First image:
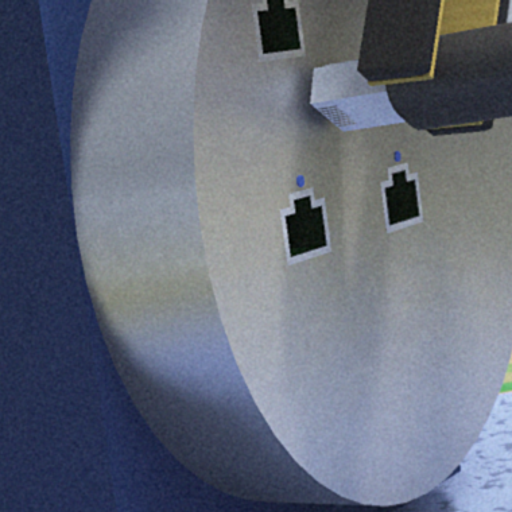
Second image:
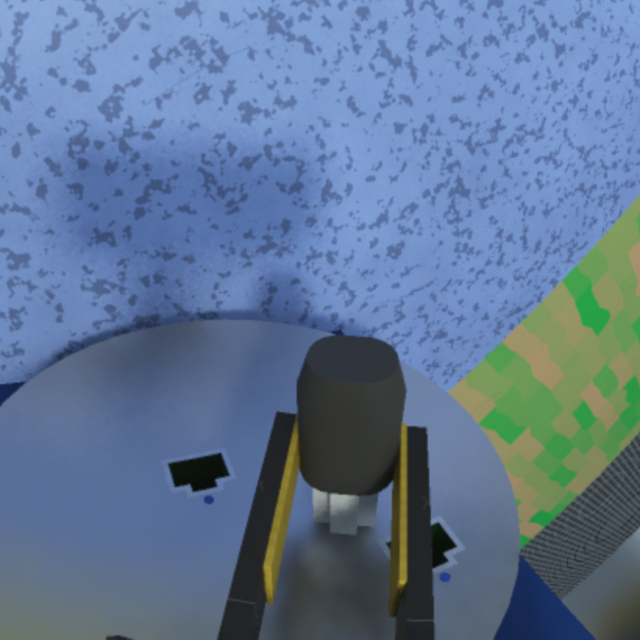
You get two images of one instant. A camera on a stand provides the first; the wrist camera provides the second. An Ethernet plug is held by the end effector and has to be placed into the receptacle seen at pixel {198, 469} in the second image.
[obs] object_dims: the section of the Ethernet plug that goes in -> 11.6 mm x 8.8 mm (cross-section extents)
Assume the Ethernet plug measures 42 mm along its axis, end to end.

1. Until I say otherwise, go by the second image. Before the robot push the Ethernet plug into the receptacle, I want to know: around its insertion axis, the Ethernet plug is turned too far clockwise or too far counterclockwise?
Too far clockwise

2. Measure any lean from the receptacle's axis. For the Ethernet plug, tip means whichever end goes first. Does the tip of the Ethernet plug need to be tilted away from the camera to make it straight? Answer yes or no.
no

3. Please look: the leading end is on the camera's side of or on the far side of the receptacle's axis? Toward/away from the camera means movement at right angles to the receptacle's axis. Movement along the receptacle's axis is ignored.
Camera's side

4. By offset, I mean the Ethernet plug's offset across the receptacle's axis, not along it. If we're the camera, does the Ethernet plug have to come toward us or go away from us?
away from us

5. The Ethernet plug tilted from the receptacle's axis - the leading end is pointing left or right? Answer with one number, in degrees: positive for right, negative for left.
+2

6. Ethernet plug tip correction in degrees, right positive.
-2

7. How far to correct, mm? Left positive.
29.3 mm

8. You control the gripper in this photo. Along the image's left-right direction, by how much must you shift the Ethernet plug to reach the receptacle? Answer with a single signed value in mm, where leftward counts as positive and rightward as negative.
+29.3 mm

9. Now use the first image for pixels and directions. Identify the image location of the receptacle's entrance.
(402, 202)

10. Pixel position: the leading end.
(327, 100)

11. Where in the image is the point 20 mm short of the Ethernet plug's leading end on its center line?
(433, 82)

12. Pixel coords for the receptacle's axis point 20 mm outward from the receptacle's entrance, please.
(500, 194)

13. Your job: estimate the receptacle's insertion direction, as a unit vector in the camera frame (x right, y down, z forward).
[-0.81, 0.03, 0.58]

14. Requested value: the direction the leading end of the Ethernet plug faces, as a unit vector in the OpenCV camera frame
[-0.84, 0.07, 0.54]

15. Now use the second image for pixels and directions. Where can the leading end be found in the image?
(345, 511)

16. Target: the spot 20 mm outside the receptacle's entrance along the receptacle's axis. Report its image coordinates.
(187, 404)

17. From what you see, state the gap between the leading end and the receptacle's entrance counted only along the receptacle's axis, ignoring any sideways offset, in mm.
1.5

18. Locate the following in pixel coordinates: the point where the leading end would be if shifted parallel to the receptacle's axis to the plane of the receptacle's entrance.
(345, 515)

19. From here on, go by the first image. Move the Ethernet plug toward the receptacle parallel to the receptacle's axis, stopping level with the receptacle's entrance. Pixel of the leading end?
(320, 101)
